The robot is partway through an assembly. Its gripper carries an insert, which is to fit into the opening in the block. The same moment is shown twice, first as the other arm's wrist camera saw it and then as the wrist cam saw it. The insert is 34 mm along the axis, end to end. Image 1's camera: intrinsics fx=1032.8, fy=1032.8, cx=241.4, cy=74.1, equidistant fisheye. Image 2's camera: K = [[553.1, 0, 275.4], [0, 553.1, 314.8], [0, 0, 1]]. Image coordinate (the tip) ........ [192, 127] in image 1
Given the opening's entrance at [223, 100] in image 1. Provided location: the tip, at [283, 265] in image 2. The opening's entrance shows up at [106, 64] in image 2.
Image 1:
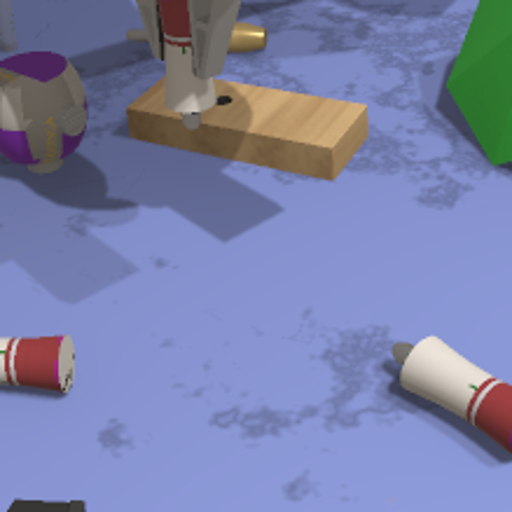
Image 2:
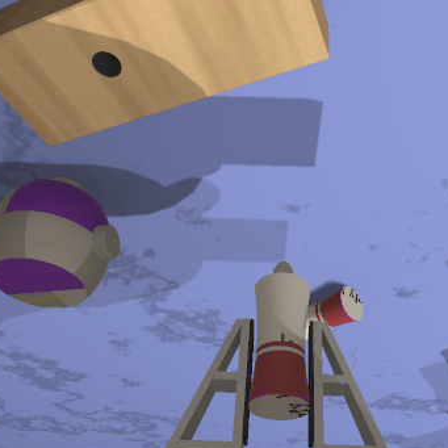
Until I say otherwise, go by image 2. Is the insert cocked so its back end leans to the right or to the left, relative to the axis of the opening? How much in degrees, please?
Left, 1 degree
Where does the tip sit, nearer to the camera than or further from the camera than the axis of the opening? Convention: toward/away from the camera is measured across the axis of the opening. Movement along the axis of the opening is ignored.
Further
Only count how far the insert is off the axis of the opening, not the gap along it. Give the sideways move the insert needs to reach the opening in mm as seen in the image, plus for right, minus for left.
-39.7 mm
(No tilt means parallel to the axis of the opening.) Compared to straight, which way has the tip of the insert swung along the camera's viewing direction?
Away from the camera
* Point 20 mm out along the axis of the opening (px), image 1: [216, 35]
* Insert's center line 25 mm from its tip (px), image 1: [185, 25]
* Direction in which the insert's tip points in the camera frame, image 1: [0.04, 0.91, 0.42]
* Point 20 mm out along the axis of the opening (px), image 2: [84, 141]
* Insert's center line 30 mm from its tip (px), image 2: [279, 389]
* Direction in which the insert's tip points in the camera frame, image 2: [0.03, -0.84, 0.55]
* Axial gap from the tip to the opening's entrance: 19.2 mm
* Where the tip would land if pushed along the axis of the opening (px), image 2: [285, 198]
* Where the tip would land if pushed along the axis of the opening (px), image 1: [200, 196]
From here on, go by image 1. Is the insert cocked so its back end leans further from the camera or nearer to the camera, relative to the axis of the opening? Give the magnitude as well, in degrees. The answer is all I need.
Further, 2 degrees
